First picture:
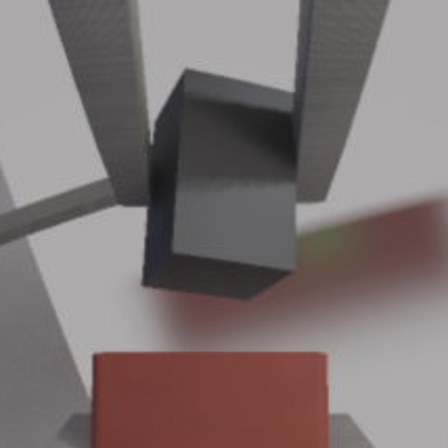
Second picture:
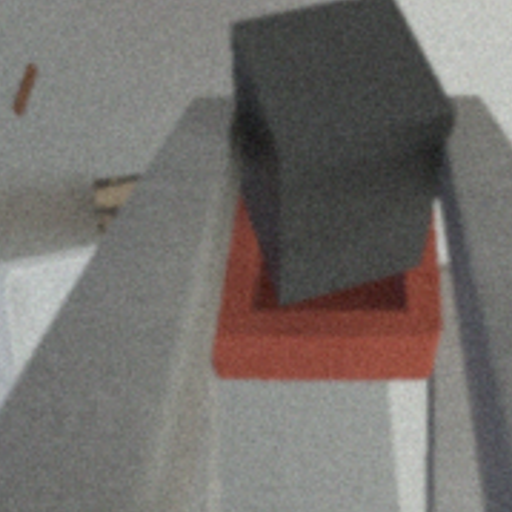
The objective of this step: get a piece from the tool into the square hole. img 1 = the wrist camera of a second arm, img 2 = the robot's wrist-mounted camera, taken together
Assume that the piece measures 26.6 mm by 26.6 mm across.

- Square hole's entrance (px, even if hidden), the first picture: (215, 368)
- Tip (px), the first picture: (214, 278)
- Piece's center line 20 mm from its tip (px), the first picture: (218, 195)
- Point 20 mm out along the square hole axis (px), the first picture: (215, 282)
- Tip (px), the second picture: (326, 225)
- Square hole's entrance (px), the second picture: (328, 243)
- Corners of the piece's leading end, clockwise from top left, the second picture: (237, 186), (369, 153), (420, 266), (279, 306)
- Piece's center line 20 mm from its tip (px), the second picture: (332, 161)
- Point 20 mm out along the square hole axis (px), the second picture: (328, 188)
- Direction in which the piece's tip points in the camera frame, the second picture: [-0.06, 0.61, 0.79]
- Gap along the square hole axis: 1.87 cm
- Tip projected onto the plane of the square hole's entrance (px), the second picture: (326, 275)
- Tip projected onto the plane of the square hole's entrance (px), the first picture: (214, 362)

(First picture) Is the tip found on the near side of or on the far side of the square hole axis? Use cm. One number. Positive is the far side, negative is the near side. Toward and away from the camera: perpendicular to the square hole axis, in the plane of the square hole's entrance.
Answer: -0.74

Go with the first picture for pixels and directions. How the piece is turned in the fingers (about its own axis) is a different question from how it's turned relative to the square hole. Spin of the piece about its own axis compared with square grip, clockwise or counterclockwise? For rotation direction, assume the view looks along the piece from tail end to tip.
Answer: Counterclockwise

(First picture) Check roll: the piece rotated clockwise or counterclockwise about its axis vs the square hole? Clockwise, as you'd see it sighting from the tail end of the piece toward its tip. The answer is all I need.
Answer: Counterclockwise

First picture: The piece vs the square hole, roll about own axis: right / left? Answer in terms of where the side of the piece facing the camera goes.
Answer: Right

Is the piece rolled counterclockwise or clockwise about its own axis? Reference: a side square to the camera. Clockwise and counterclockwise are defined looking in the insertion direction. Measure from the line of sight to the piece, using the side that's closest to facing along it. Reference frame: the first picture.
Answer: Counterclockwise

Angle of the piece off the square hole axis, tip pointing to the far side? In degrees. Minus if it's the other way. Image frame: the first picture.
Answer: -1
